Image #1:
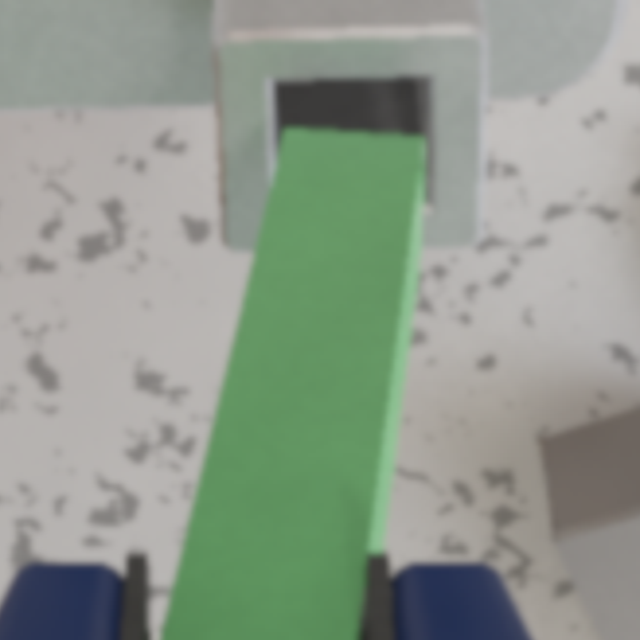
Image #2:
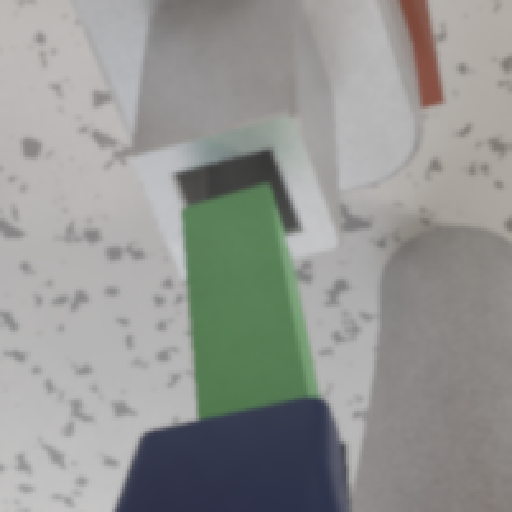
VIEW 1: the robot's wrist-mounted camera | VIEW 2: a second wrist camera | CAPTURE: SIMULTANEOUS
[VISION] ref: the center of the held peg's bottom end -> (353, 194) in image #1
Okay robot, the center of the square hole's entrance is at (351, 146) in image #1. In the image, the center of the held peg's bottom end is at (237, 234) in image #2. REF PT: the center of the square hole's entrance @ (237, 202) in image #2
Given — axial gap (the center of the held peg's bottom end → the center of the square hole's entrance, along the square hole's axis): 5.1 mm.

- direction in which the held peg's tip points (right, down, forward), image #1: [0.12, -0.43, 0.90]
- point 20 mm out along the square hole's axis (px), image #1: (363, 357)

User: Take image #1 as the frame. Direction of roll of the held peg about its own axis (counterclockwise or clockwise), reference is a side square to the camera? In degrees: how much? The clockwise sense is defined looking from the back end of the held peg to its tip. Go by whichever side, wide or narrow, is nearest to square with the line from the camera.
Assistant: 8 degrees counterclockwise

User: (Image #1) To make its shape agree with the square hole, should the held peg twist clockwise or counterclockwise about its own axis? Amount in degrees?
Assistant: 2 degrees counterclockwise
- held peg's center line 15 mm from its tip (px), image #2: (249, 318)
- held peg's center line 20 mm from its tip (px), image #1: (319, 378)

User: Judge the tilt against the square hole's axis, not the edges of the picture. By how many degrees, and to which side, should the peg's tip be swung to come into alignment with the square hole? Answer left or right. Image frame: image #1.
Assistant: 6 degrees, left
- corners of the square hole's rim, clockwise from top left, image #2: (173, 175), (270, 150), (300, 229), (205, 253)
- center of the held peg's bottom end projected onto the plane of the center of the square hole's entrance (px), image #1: (350, 145)
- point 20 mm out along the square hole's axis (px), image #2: (233, 340)
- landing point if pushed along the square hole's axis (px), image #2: (238, 201)
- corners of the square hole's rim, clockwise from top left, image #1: (272, 83), (429, 79), (428, 207), (276, 211)

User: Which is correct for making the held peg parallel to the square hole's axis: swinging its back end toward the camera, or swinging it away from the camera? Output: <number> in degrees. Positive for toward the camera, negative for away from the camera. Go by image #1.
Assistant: -7

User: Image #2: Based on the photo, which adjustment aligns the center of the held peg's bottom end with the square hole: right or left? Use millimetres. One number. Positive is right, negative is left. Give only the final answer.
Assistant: -0.1
